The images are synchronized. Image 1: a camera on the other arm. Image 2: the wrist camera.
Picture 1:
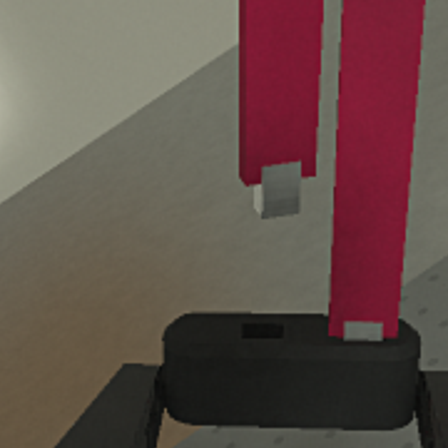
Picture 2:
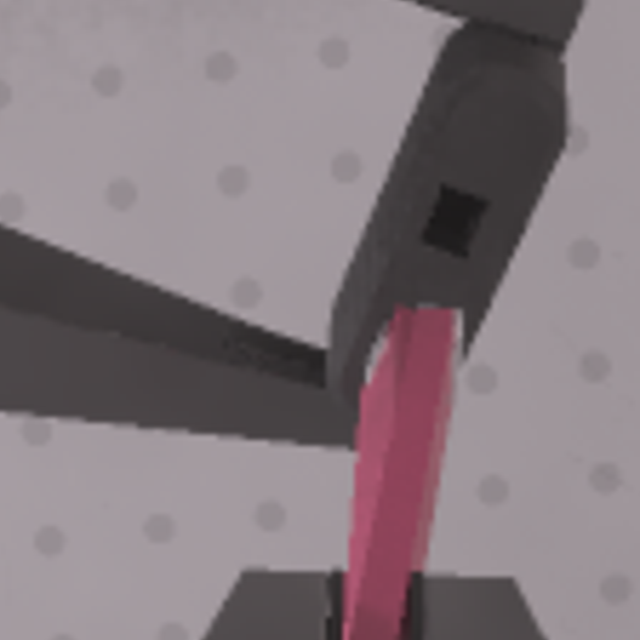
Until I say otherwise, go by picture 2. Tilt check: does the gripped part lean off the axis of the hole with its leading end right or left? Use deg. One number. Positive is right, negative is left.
4.1
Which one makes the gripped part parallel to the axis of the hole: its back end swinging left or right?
Right
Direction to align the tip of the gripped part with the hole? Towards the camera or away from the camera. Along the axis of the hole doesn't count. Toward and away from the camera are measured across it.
Towards
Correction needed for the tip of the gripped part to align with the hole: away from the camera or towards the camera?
Towards
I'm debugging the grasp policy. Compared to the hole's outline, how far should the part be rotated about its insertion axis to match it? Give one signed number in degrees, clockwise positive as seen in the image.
19.8°
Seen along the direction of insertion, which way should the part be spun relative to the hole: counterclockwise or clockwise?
It should be spun clockwise.
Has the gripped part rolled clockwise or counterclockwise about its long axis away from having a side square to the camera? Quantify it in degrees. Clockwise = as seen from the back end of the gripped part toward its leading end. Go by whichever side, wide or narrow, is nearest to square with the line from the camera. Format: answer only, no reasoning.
Counterclockwise, 7.2 deg
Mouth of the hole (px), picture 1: (262, 330)
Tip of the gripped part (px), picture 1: (276, 210)
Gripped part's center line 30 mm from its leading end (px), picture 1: (280, 24)
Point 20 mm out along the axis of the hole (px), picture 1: (263, 223)
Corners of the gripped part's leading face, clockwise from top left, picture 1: (253, 207), (290, 202), (299, 214), (261, 219)
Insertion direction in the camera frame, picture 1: [0.04, 0.85, 0.52]
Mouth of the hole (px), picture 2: (454, 222)
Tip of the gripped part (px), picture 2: (439, 334)
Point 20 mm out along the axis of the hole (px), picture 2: (453, 307)
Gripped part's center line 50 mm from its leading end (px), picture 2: (388, 609)
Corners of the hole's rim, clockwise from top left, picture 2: (444, 186), (489, 202), (463, 258), (419, 242)
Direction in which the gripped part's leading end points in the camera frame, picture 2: [0.20, -0.52, 0.83]
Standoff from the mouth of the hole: 22.5 mm
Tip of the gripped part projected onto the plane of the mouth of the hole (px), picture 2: (441, 237)
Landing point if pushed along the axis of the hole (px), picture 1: (274, 331)
